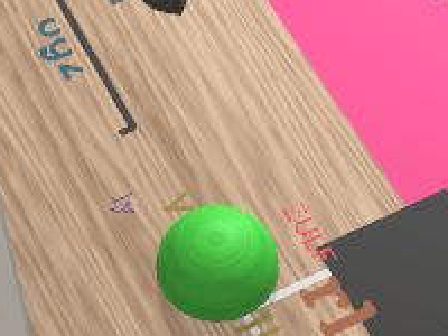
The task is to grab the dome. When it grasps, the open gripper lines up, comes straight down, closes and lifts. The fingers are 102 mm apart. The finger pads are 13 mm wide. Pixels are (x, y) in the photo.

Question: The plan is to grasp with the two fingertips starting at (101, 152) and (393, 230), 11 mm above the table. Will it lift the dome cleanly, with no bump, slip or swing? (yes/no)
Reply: no
